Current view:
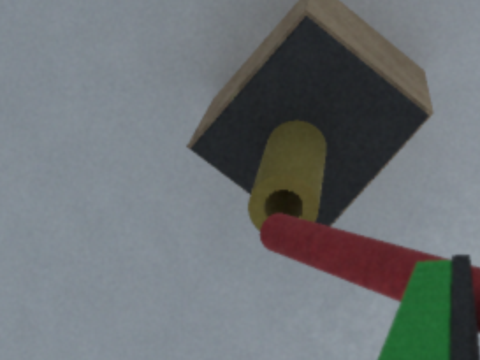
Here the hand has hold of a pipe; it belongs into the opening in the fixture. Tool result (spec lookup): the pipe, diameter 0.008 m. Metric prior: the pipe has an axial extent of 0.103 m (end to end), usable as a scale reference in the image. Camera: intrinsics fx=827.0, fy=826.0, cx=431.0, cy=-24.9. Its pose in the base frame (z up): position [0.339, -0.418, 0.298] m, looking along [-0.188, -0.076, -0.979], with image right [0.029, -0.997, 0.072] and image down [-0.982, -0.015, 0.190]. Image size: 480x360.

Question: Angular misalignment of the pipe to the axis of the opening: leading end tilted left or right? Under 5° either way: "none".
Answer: Left
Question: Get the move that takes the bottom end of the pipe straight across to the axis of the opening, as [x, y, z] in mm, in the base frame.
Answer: [-0.3, 0.0, 0.0]
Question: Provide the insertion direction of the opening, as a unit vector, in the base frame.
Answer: [0.00, 0.00, -1.00]
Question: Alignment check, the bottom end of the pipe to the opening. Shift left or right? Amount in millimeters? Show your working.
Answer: Leading end at (277, 232), opening at (283, 207)
Gap along the axis ≈ 12.1 mm
Pushed straight in, it lands at (283, 206)
Its miss has a component of 0.4 px left
Scale that way ≈ 4.36 px/mm
Offset = 0.4 / 4.36 = 0.1 mm
Final answer: 0.1 mm right
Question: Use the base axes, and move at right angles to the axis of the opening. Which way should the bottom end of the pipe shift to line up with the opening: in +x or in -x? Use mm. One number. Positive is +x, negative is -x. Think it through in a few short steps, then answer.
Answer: Move right ≈ 0.1 mm, along [-0.21, -0.98, 0.00]
Move away from the camera ≈ 0.3 mm, along [-0.98, 0.21, 0.00]
x: 0.1 × -0.21 + 0.3 × -0.98 = -0.3 mm
Final answer: -0.3
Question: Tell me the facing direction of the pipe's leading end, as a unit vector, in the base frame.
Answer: [-0.32, 0.44, -0.84]
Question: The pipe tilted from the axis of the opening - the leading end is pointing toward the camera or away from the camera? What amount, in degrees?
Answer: 26° away
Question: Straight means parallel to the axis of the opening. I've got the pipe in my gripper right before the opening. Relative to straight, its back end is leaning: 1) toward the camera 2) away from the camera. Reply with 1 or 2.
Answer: 1
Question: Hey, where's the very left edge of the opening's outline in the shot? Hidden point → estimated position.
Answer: (264, 204)
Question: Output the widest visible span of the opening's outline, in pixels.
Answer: 38
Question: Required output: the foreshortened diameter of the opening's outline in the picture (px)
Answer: 35
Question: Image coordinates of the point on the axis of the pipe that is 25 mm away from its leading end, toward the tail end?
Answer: (322, 247)
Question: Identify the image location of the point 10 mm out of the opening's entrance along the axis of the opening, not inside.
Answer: (278, 228)
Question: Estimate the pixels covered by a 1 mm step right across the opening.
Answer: 4.4
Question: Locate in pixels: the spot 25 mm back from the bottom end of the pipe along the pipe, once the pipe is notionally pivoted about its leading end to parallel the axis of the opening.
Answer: (262, 298)
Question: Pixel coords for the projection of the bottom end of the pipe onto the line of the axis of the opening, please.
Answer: (277, 233)
